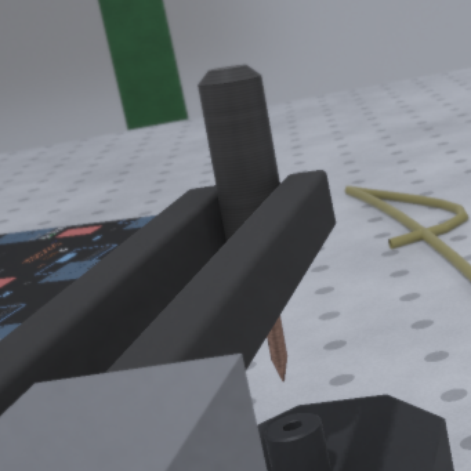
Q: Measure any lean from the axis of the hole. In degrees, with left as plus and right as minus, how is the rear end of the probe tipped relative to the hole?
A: -2°
